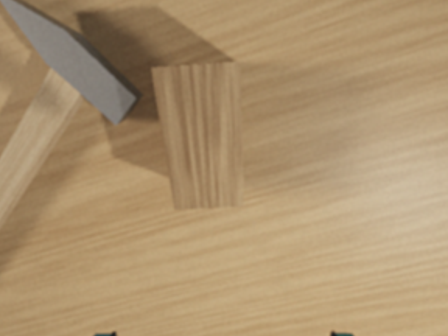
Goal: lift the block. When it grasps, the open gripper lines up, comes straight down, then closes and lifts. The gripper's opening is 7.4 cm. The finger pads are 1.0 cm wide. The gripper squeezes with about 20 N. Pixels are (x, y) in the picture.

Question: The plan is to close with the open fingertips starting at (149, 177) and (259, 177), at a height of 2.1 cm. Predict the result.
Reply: It's held firmly, and lifts cleanly.
